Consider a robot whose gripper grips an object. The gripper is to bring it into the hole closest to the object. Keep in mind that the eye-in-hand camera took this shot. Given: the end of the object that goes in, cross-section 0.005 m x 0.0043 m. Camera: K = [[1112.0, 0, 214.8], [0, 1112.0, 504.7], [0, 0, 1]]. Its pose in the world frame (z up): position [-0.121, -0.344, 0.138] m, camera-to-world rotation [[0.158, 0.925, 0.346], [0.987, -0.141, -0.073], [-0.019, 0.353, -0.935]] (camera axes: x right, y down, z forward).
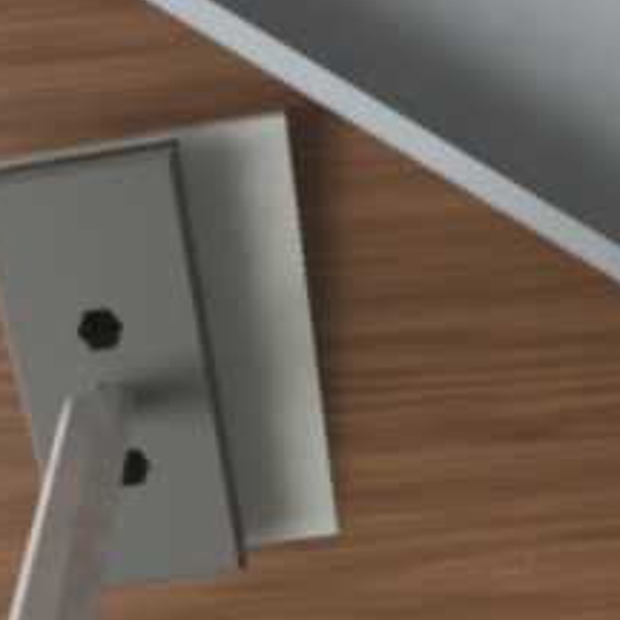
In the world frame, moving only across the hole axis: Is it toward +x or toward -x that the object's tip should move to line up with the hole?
-x
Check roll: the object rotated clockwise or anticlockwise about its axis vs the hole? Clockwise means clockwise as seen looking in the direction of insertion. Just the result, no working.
Clockwise
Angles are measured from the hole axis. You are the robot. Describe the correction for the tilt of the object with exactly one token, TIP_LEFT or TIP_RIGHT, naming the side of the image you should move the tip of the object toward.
TIP_RIGHT
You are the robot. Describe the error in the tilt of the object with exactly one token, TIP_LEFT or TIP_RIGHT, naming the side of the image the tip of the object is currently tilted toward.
TIP_LEFT
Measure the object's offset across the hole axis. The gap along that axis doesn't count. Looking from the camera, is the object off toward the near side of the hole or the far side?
Far side
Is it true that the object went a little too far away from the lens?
Yes
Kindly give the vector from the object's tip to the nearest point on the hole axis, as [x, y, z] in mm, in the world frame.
[-2.3, -0.1, 0.2]
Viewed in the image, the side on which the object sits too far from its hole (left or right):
Right
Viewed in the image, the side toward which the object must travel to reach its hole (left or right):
Left
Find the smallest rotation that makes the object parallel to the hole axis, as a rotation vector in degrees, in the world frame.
[2, 0, 0]
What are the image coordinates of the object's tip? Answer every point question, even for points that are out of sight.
(87, 412)
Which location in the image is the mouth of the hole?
(100, 329)
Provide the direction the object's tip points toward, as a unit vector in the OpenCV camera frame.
[-0.03, -0.44, 0.90]
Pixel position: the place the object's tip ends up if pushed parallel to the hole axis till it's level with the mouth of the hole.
(105, 349)
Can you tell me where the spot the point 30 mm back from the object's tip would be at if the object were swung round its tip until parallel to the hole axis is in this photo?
(45, 558)
